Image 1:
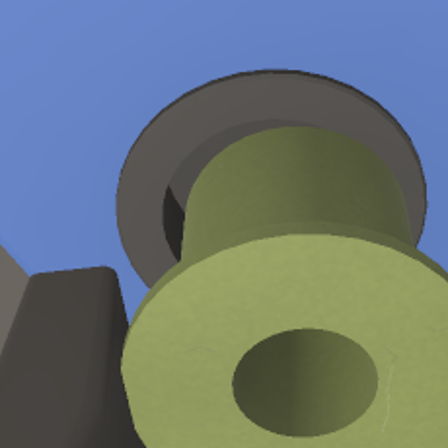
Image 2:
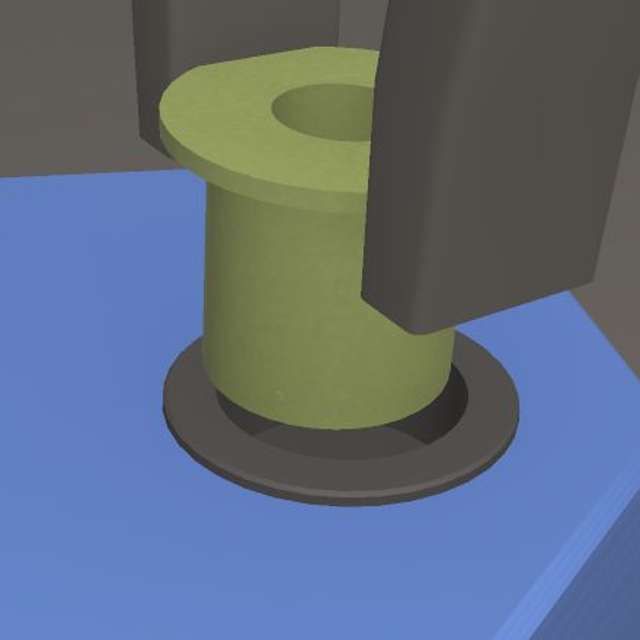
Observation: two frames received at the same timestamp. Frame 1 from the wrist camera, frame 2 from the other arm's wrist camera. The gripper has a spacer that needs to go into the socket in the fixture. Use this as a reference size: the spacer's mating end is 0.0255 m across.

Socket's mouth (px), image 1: [274, 217]
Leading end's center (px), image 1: [296, 224]
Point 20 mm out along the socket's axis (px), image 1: [285, 324]
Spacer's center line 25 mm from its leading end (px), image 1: [304, 368]
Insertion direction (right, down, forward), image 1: [-0.10, -0.58, 0.81]
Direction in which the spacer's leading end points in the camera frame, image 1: [-0.06, -0.58, 0.81]
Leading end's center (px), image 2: [327, 355]
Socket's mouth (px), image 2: [342, 386]
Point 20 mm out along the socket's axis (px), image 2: [351, 209]
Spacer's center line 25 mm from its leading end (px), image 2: [342, 134]
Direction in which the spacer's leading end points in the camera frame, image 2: [-0.08, 0.89, 0.46]
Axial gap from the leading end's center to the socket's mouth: 2.5 mm
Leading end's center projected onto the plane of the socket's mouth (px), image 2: [326, 376]
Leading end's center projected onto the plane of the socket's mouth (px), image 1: [294, 212]
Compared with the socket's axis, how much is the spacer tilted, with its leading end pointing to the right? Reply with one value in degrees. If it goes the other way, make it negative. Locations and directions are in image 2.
-1
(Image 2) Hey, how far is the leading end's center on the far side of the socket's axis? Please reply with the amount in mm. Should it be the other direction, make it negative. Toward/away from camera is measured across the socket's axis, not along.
+1.8
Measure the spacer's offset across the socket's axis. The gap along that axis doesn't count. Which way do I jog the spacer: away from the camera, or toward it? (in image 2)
toward
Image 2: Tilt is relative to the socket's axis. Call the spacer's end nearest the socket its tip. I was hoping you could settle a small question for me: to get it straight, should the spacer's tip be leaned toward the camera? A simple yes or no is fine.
Yes
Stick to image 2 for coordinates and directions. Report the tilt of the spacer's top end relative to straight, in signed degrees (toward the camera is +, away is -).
+2°
